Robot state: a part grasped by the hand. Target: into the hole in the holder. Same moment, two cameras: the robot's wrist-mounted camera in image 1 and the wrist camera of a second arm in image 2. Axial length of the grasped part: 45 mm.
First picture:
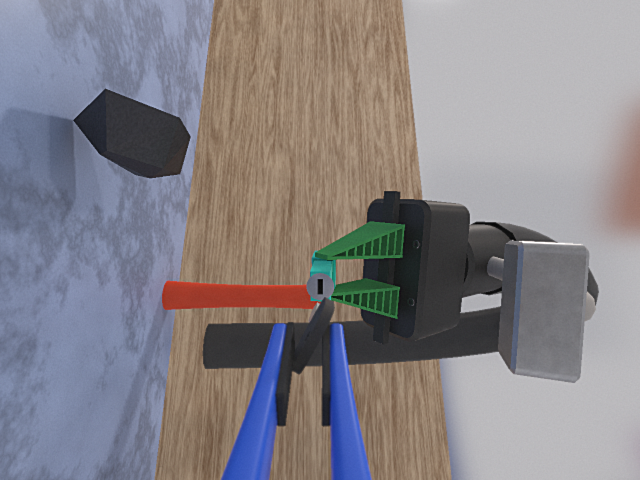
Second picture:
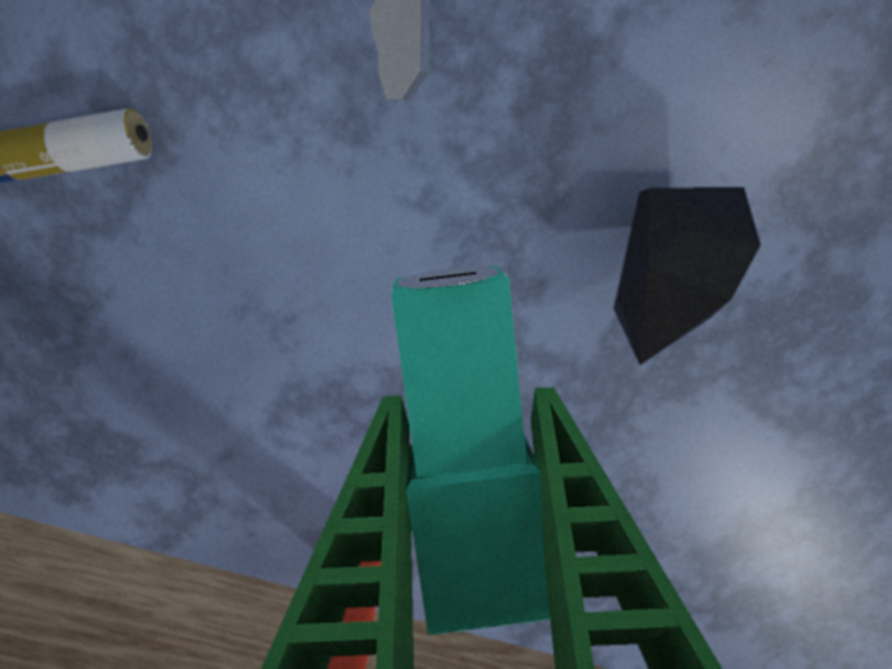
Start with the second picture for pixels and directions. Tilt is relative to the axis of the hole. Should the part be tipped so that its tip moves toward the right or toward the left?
Its tip should move toward the right.
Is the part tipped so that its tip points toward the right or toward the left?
Its tip points toward the left.
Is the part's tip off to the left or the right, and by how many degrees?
The left, 8°
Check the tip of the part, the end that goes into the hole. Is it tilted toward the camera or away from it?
Away from it
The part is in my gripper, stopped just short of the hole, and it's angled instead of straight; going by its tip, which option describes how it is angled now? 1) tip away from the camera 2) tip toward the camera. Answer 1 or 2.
1
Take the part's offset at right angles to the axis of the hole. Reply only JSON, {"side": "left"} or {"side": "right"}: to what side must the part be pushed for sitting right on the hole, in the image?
{"side": "right"}
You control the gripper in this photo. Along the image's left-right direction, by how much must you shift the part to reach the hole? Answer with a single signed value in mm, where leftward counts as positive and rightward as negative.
-3.4 mm
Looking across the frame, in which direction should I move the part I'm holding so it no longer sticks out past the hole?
To the right.
